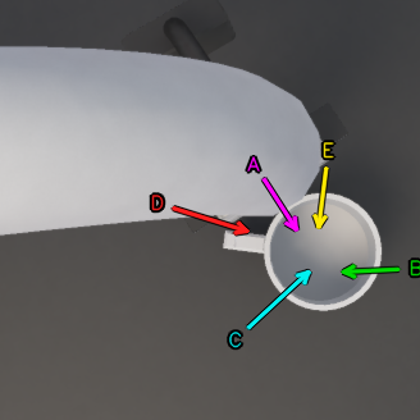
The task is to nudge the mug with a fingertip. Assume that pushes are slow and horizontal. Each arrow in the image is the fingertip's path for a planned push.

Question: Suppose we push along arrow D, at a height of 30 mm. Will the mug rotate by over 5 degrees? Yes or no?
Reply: No
